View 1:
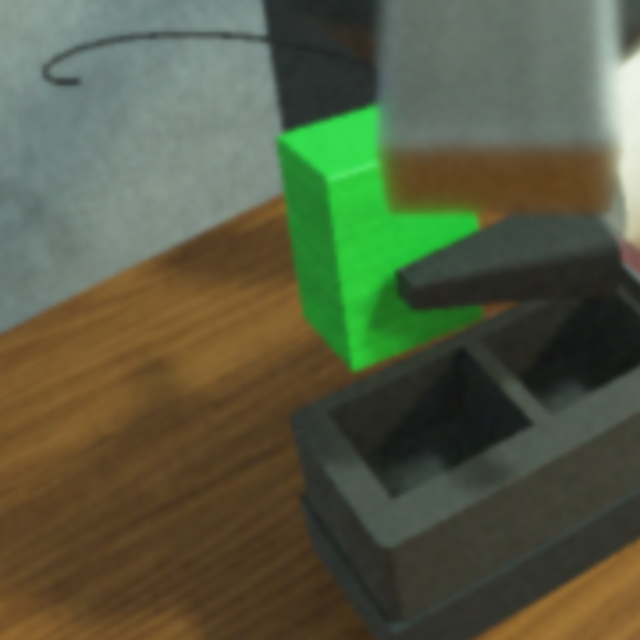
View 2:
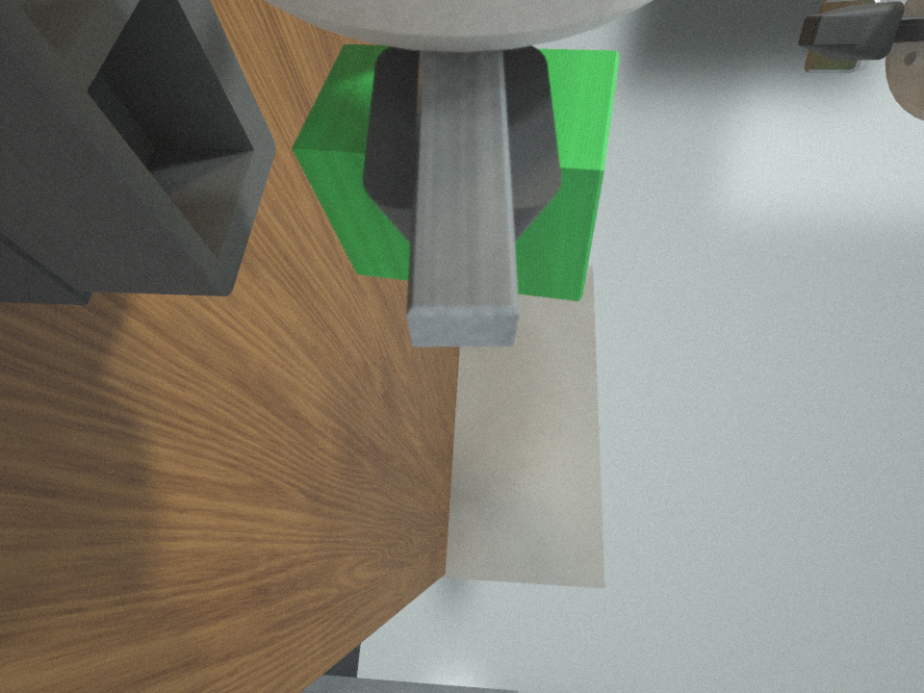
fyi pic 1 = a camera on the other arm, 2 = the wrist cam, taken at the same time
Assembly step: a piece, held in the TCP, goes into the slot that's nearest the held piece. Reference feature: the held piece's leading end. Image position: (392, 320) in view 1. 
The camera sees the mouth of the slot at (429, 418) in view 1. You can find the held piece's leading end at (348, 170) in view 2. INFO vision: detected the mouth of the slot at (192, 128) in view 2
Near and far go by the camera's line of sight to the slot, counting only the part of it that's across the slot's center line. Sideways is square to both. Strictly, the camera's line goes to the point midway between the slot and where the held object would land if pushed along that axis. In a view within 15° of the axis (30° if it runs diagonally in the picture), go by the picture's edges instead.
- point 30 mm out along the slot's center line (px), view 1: (421, 341)
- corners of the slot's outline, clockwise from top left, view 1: (326, 411), (462, 345), (535, 424), (391, 500)
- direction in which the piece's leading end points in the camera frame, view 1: [0.04, 0.87, 0.49]
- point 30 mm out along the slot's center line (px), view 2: (330, 130)
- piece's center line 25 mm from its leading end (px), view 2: (464, 179)
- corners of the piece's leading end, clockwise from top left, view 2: (341, 49), (386, 184), (354, 270), (291, 148)
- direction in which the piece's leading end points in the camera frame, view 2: [-0.97, -0.14, 0.20]
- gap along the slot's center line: 34 mm
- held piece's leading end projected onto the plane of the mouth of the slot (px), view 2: (192, 167)
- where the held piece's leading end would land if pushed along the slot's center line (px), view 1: (403, 408)
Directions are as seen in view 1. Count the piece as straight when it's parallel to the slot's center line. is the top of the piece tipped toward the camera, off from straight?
no
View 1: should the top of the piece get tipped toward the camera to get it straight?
yes
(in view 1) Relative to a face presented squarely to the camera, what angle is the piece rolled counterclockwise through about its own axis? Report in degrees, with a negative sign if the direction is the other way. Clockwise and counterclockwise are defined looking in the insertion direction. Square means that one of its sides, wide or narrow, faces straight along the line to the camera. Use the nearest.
25.4
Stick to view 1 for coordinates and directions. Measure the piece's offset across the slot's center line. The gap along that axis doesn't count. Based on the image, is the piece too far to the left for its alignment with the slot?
Yes
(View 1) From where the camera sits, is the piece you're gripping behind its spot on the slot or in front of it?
Behind
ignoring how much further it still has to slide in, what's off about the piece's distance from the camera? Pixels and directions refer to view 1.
it's too far
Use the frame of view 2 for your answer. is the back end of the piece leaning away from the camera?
no
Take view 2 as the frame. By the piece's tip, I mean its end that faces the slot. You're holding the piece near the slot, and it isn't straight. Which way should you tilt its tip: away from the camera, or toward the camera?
toward
